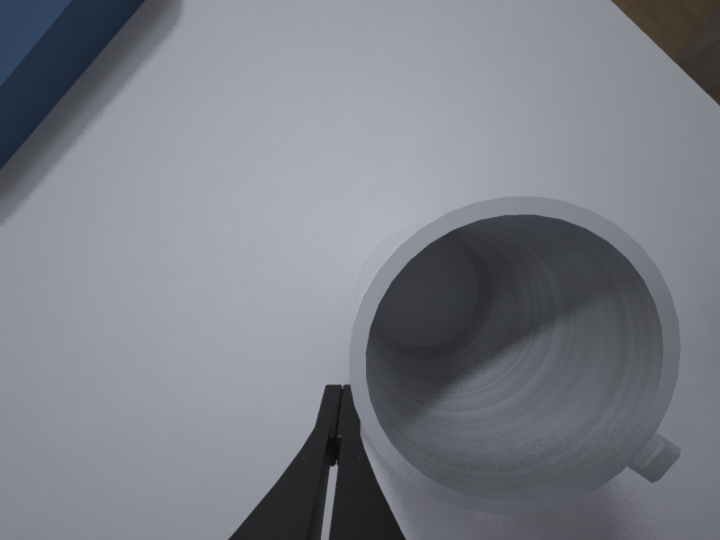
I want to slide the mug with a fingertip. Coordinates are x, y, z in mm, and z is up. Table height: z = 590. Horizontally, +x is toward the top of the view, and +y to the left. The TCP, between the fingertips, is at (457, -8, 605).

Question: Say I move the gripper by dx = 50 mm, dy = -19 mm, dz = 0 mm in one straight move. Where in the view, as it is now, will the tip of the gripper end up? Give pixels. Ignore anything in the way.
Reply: (381, 300)

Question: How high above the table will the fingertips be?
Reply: 15 mm

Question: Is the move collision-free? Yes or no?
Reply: No
